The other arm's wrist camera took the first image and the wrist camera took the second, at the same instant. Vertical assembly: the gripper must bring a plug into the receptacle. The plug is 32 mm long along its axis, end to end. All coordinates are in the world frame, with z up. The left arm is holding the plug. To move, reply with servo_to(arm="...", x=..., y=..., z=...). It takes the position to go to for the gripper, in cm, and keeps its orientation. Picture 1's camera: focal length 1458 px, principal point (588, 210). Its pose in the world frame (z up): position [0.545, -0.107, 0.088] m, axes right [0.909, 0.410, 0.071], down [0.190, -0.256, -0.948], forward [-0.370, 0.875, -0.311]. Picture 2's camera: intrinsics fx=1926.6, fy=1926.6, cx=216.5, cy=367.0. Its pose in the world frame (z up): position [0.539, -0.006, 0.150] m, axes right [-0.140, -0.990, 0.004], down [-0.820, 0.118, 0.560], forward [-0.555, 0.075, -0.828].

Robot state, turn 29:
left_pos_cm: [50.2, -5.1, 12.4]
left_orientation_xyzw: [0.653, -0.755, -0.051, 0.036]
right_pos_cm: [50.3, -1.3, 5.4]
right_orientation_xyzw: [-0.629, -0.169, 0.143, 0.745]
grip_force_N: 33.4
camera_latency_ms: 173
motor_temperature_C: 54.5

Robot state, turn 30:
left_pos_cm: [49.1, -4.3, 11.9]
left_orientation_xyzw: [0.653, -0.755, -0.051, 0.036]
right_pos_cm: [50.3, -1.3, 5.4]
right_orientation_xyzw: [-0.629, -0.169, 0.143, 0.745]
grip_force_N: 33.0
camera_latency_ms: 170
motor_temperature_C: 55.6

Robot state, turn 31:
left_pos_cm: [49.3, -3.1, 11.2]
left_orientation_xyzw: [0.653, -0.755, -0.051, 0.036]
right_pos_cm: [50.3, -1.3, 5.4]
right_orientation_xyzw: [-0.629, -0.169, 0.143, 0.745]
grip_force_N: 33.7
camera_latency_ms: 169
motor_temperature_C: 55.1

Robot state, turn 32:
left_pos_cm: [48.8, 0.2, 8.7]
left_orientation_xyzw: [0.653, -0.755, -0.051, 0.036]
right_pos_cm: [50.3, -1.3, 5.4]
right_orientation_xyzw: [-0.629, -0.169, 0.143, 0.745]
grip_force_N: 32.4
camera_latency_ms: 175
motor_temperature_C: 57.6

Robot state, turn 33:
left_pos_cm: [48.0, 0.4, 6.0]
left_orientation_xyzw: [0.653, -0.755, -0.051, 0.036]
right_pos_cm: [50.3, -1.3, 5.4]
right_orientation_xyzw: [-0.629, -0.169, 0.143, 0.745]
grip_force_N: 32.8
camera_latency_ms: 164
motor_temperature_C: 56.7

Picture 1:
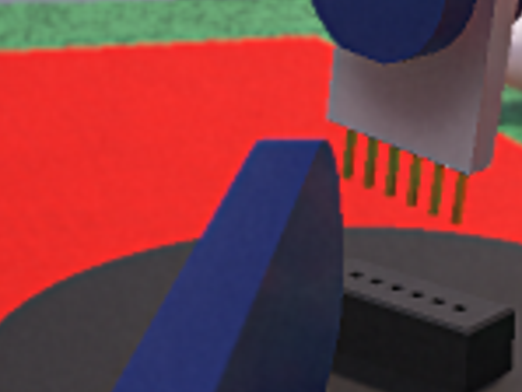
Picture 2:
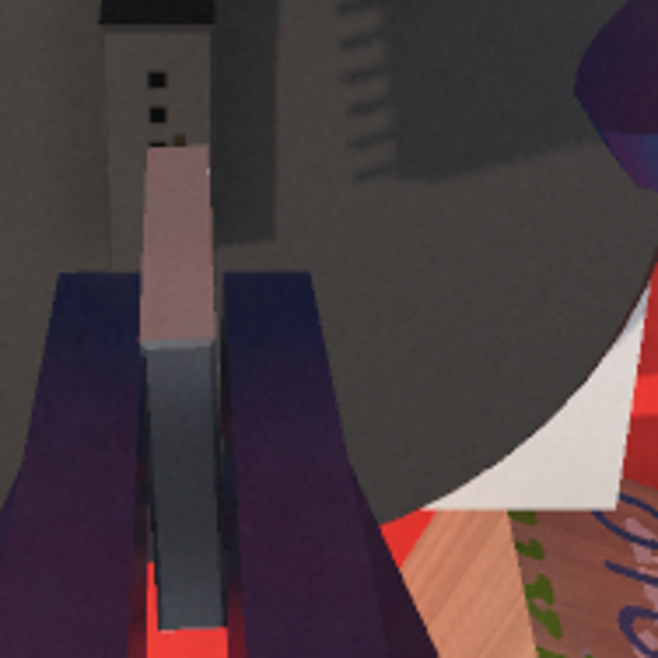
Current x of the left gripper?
48.0 cm

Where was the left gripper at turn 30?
[49.1, -4.3, 11.9]
